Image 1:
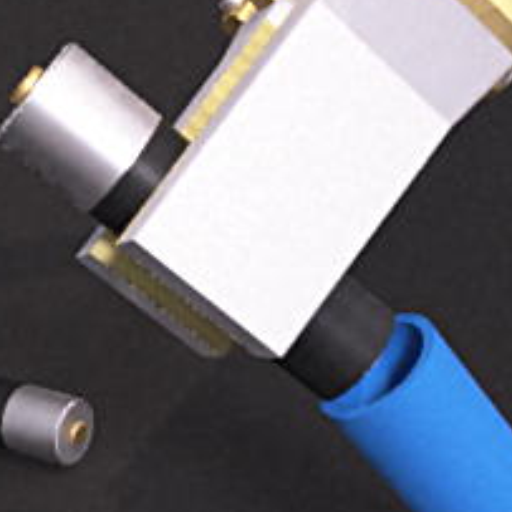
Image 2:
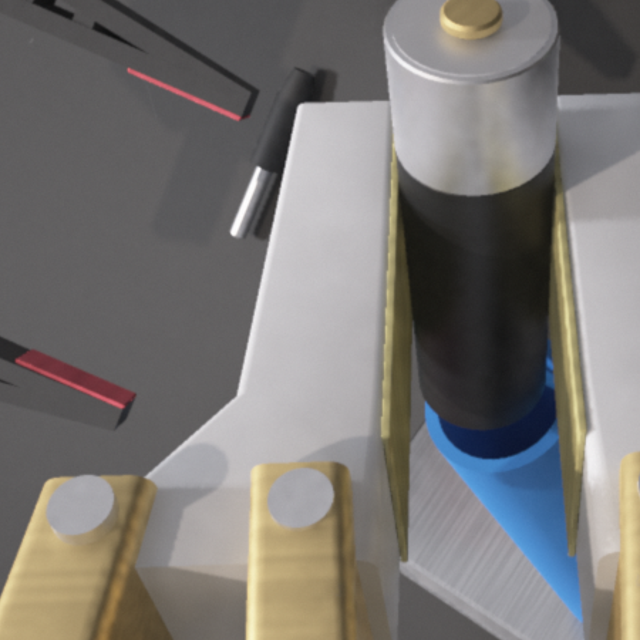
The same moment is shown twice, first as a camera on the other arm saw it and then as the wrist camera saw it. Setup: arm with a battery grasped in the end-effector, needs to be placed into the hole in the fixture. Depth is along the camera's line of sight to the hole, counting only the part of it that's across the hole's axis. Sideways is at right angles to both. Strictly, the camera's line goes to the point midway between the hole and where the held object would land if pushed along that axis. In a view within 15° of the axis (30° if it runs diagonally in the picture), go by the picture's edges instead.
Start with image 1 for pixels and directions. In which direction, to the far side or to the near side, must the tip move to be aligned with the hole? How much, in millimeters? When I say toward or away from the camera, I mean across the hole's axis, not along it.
1.4 mm to the far side
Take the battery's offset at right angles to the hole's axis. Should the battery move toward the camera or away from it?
away
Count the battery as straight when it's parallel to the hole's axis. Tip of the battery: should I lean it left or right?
Left.
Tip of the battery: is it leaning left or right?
Right.
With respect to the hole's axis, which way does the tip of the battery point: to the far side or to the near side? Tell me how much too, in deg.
13.9° to the near side
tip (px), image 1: (359, 358)
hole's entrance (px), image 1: (375, 364)
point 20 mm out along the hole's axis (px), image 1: (285, 255)
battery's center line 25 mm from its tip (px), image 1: (205, 231)
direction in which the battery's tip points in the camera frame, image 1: [0.72, 0.57, 0.40]
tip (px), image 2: (482, 376)
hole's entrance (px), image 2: (499, 397)
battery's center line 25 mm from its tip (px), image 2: (477, 228)
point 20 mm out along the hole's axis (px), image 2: (442, 311)
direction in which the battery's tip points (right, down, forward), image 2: [0.02, 0.68, 0.73]
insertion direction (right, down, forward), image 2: [0.29, 0.56, 0.77]
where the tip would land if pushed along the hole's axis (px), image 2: (490, 388)
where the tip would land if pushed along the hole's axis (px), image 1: (372, 374)
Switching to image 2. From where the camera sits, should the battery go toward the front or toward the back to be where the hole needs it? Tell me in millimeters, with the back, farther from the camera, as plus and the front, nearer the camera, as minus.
-1.6 mm
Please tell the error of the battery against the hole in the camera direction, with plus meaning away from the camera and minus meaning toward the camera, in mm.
+1.6 mm
